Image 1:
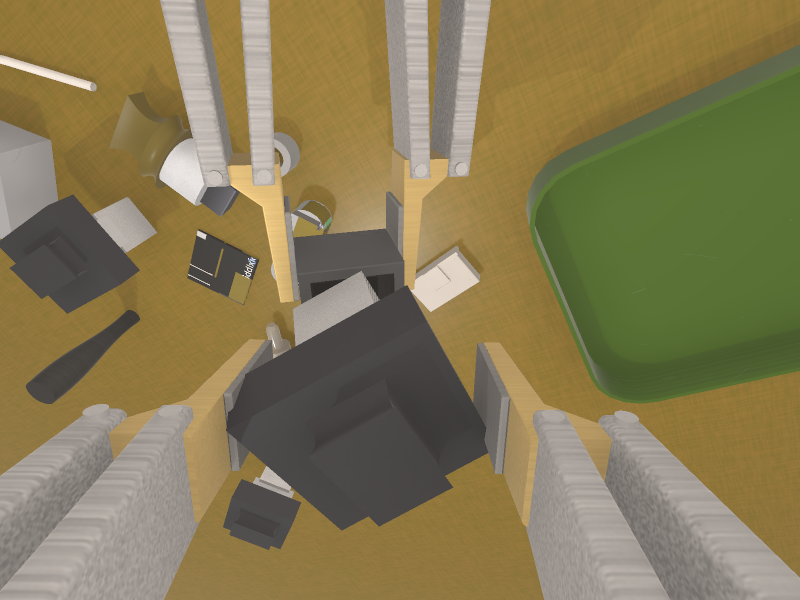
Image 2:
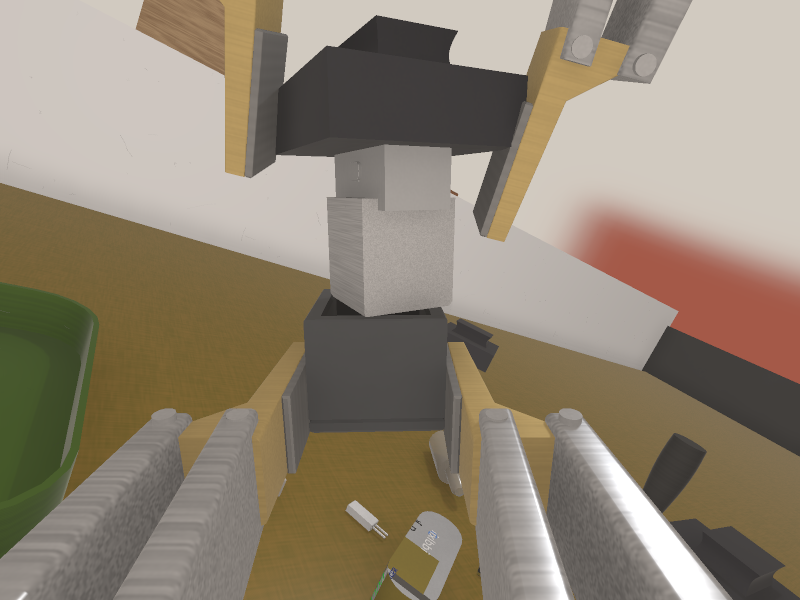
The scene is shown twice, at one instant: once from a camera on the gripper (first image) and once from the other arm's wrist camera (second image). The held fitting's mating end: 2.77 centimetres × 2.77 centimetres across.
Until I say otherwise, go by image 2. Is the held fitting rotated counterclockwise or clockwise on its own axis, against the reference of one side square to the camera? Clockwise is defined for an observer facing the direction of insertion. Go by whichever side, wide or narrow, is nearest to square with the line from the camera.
counterclockwise
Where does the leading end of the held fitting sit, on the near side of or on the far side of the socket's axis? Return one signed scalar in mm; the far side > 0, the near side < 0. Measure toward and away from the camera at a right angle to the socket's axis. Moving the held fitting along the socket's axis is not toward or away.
0.2
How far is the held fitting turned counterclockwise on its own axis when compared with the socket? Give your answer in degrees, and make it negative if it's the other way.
25
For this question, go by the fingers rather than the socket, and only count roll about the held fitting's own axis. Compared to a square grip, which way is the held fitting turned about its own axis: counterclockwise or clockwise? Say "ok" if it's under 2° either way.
counterclockwise
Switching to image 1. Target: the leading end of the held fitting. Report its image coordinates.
(345, 315)
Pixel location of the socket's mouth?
(355, 313)
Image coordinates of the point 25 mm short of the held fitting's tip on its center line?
(356, 356)
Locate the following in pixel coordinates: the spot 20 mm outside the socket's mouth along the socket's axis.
(364, 345)
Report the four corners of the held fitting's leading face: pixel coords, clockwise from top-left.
(295, 307), (360, 271), (392, 322), (332, 355)
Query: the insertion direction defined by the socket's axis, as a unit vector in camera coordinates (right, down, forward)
[-0.24, -0.50, 0.83]
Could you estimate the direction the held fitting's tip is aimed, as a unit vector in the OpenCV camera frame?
[-0.24, -0.50, 0.83]
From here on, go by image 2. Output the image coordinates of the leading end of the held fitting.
(388, 300)
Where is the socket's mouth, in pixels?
(377, 301)
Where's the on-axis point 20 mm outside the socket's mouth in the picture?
(376, 235)
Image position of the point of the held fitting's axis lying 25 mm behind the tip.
(388, 217)
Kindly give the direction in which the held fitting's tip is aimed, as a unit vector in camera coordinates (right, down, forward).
[0.00, 0.97, 0.24]
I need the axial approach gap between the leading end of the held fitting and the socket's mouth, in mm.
0.2 mm
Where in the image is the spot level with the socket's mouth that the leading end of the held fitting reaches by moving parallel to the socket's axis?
(388, 301)
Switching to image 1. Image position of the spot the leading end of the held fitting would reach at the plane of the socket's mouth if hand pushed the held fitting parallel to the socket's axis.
(345, 315)
